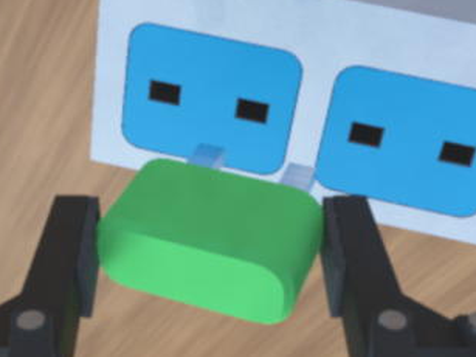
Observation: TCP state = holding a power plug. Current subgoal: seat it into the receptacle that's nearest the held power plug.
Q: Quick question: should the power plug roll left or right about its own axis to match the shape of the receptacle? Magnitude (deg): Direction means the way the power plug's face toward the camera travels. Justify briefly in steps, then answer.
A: Across its leading end, its midline runs from (200, 148) to (316, 173)
Matched to the receptacle, that would run from (200, 143) to (315, 179)
So it's rolled about 6° left
=> 6 degrees right
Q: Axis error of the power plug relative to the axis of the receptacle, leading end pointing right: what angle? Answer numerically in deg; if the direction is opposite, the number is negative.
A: 8
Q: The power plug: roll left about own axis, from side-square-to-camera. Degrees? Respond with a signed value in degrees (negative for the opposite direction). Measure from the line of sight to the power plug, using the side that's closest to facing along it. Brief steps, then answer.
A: Across its leading end, its midline runs from (200, 148) to (316, 173)
Square to the camera, that would run from (205, 129) to (309, 192)
So it's rolled about 24° left
=> 24
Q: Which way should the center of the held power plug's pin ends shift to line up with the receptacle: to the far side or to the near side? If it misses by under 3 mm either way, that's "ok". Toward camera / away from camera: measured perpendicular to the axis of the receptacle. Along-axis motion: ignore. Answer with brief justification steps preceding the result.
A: Leading end at (257, 160), receptacle at (208, 101)
Gap along the axis ≈ 15.6 mm
Pushed straight in, it lands at (266, 131)
Its miss has a component of 5.4 px to the far side
Scale that way ≈ 3.65 px/mm
Offset = 5.4 / 3.65 = 1.5 mm
=> ok
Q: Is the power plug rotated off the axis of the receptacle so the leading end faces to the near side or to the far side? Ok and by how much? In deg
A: 9 degrees to the near side
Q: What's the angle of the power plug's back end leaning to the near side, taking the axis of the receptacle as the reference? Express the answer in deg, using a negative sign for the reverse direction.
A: -9
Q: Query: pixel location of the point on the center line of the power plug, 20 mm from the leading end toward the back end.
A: (226, 211)
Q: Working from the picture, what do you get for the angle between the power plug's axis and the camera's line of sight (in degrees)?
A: 39
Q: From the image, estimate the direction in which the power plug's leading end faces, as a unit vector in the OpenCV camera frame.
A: [0.37, -0.60, 0.71]
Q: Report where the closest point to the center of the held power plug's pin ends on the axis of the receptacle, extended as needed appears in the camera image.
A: (194, 130)
